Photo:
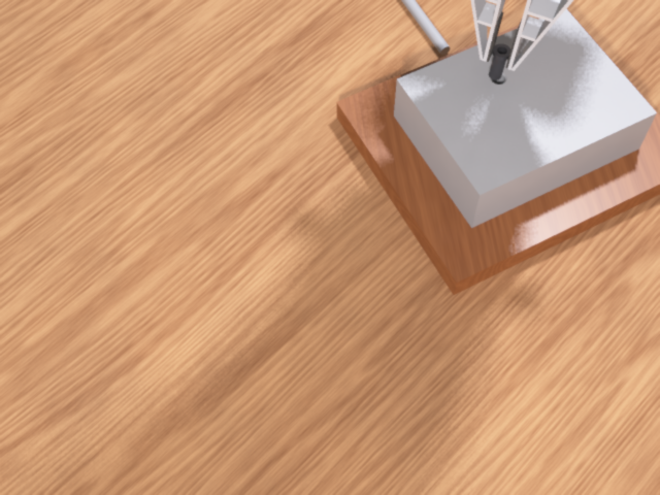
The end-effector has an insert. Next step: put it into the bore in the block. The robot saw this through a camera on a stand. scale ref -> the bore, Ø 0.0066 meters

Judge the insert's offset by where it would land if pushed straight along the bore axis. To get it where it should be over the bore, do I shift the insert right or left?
right
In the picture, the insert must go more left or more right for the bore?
More right
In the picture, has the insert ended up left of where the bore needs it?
Yes
